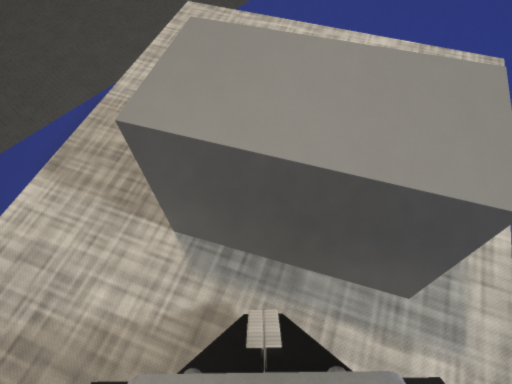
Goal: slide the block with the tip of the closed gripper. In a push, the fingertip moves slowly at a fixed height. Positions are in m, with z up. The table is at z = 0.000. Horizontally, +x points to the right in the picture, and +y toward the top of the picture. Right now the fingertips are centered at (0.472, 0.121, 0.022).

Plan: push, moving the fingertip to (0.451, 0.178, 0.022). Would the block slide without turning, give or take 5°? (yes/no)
no

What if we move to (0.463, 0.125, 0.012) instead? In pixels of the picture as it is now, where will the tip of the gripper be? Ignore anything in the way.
(241, 319)
